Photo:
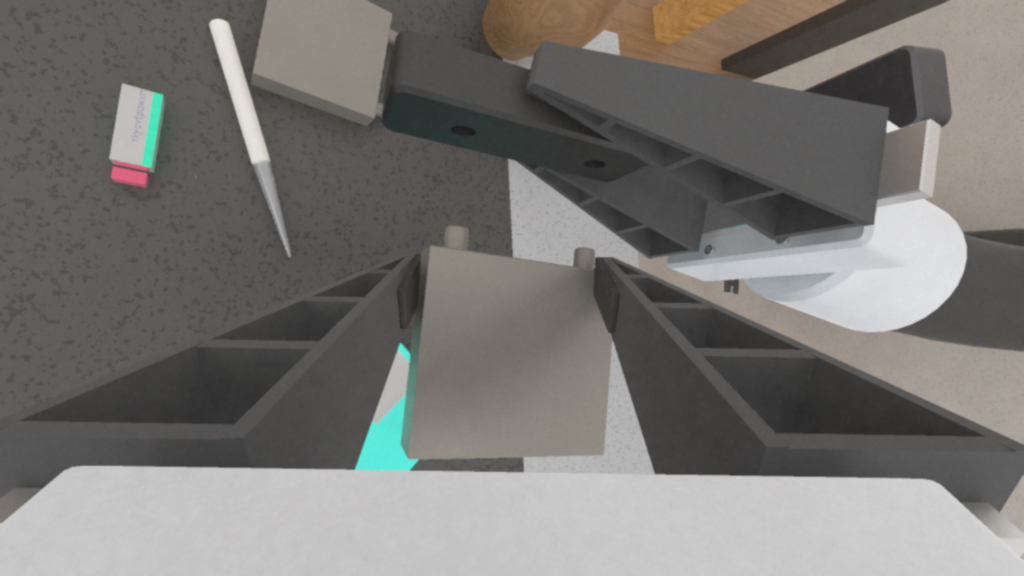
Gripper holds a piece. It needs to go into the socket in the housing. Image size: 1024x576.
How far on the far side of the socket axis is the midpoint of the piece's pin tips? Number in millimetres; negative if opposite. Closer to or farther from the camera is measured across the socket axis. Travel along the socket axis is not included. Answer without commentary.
8.3

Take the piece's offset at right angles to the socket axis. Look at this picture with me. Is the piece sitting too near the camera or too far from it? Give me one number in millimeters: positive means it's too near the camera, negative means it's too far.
-8.3 mm

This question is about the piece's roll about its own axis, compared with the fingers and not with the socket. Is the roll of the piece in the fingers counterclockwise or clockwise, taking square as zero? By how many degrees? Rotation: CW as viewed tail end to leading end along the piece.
21° clockwise
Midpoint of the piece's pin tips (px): (524,238)
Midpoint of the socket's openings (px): (532,148)
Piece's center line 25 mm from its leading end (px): (518,312)
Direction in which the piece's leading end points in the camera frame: [0.09, -0.99, 0.08]
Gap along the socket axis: 28.5 mm
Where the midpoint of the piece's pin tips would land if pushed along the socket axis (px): (532,157)
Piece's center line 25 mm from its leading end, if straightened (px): (518,312)
